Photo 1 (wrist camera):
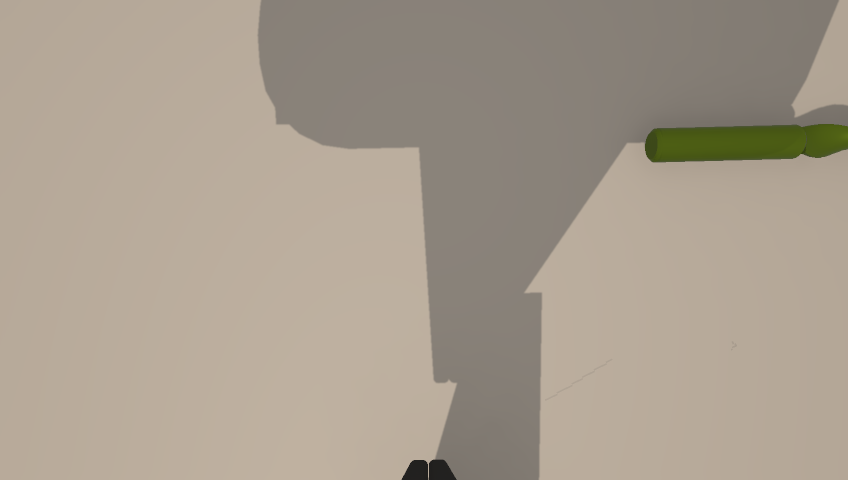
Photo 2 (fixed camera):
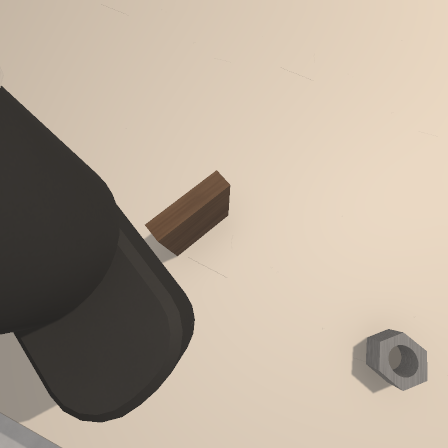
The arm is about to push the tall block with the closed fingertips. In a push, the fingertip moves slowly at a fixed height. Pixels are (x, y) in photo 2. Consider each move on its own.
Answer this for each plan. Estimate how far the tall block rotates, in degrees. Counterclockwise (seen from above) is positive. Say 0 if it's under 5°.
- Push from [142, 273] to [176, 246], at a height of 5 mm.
0
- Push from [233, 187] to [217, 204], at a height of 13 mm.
0
